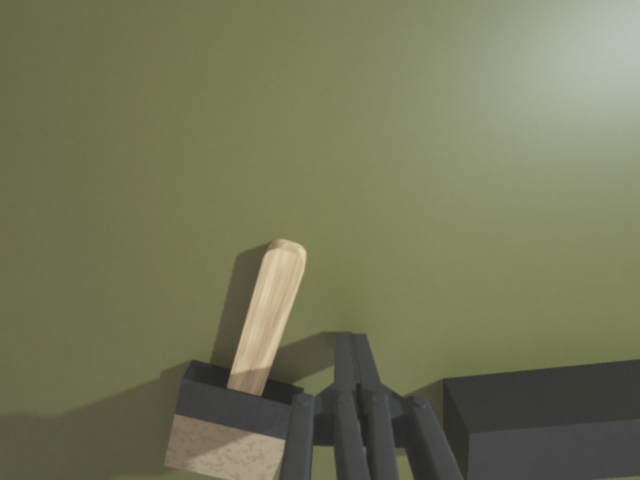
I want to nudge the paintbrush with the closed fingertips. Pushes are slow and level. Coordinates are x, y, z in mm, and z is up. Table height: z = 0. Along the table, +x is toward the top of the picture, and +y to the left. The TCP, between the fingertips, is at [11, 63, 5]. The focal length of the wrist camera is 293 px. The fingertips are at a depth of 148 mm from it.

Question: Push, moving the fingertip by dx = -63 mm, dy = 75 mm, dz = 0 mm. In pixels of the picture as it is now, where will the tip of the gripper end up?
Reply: [217, 433]

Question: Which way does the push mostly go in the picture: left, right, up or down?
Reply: left

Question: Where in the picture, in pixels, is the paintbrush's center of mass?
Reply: [241, 397]

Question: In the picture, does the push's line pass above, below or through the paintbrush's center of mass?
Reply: Below it

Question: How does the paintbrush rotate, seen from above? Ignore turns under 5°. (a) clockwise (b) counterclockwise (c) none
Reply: a

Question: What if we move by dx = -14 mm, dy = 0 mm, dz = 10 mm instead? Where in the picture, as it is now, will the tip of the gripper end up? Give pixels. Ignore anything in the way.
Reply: [350, 383]
